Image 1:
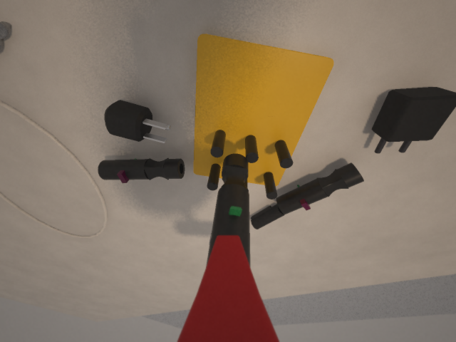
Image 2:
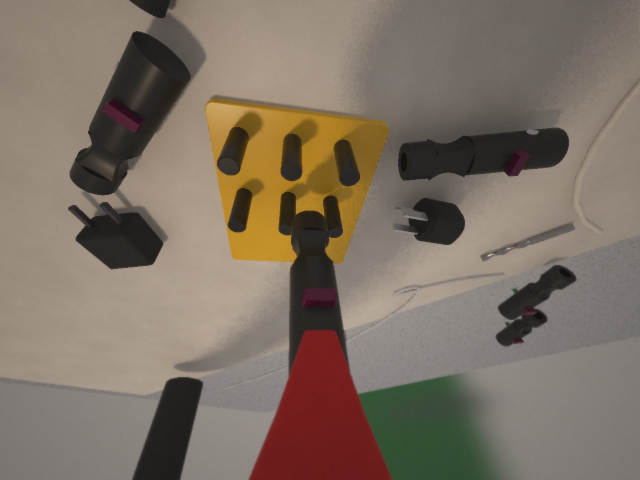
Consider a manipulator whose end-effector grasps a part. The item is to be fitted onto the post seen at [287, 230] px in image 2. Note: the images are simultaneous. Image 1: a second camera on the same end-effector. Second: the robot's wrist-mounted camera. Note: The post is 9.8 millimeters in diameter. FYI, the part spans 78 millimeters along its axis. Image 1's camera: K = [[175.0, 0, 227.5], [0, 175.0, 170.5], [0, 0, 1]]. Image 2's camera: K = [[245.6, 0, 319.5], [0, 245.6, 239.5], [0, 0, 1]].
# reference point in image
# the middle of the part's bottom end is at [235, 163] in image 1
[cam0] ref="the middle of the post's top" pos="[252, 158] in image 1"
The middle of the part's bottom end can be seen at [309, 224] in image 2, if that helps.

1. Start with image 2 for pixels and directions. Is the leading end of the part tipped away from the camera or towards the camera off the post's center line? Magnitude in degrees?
away, 3°
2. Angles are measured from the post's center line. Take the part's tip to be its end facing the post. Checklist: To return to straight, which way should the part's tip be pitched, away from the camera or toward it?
The tip should be pitched 3° toward the camera.
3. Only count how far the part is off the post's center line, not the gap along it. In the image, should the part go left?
Yes
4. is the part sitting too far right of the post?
yes
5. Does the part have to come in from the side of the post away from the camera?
No
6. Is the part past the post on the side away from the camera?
No
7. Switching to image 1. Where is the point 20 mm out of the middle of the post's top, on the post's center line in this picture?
[253, 175]
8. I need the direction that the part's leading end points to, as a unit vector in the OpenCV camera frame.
[0.08, -0.66, 0.74]
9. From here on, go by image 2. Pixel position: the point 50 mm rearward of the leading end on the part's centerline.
[314, 306]
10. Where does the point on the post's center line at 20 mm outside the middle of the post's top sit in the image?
[286, 258]
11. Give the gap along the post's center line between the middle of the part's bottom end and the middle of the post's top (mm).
0.6 mm
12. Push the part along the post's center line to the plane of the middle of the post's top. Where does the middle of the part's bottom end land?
[309, 223]
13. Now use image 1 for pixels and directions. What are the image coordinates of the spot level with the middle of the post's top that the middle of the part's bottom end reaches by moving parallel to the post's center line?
[235, 162]
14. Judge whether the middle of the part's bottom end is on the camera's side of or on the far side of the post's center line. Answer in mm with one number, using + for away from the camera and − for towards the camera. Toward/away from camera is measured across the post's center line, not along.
3.9
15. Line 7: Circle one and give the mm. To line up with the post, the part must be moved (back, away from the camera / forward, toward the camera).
Forward, toward the camera, 3.9 mm
